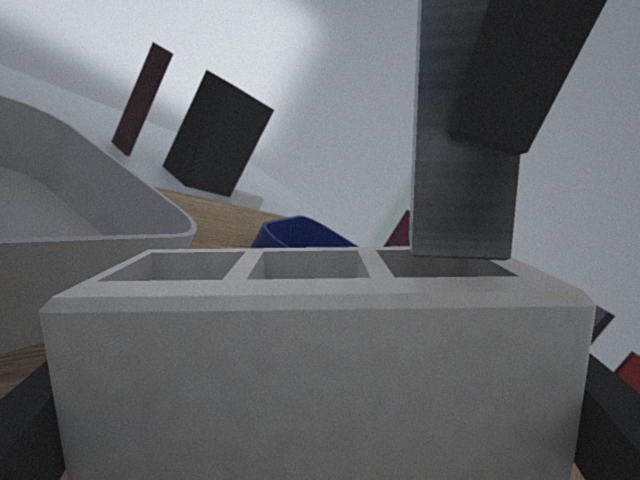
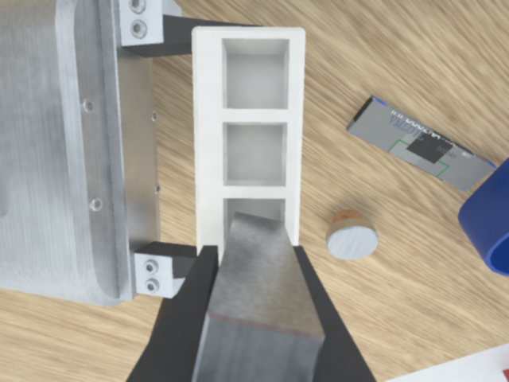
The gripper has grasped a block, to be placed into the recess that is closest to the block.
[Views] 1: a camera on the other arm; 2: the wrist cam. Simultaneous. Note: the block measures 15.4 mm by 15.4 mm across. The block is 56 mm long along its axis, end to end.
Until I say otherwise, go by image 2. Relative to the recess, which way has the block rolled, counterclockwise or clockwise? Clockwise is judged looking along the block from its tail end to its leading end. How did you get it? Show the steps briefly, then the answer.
Across its leading end, its midline runs from (231, 234) to (276, 244)
Matched to the recess, that would run from (231, 239) to (276, 239)
So it's rolled about 12° clockwise
Answer: Clockwise
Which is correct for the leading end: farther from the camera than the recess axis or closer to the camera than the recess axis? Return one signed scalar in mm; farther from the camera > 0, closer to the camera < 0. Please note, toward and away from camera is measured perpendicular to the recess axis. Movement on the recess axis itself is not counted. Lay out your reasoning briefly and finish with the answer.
Image 2: leading end at (254, 239), recess at (254, 228)
Image 1: leading end at (453, 249), recess at (437, 261)
Let g be the gap along the axis, d the offset away from image 2's camera, and s the offset to the right in image 2
s ≈ 0.0 mm
In image 2 it looks 3.3 mm out along the axis: 0.29 g + 0.96 d = 3.3
In image 1 it looks 2.4 mm out along the axis: 0.97 g + 0.08 d + 0.23 s = 2.4
Solving: g = 2.2 mm, d = 2.8 mm
Answer: 2.8
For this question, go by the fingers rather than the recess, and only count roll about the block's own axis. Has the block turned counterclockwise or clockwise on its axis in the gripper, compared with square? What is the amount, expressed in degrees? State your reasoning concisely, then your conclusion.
Across its leading end, its midline runs from (231, 234) to (276, 244)
Square in the fingers, that would run from (231, 239) to (276, 239)
So it's rolled about 12° clockwise
Answer: 12° clockwise
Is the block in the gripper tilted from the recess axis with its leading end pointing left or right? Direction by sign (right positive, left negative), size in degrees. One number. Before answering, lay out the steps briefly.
Leading end at (254, 239)
50 mm back along its center line: (253, 349)
If it were straight, that would be at (253, 349)
The difference has a component of 0.6 px left
At about 6.76 px/mm, that's 0.6 / 6.76 = 0.1 mm
Its tail end leans asin(0.1 / 50) = 0° that way
Answer: 0
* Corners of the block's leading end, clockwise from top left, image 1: (411, 240), (485, 242), (505, 260), (414, 257)
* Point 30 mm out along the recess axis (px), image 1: (446, 89)
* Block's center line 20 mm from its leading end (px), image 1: (460, 136)
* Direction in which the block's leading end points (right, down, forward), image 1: [0.01, 0.98, 0.20]
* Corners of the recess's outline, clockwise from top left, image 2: (223, 198), (285, 198), (284, 258), (223, 257)
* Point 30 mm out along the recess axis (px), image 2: (254, 267)
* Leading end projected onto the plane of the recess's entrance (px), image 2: (254, 236)
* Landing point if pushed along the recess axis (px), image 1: (452, 261)
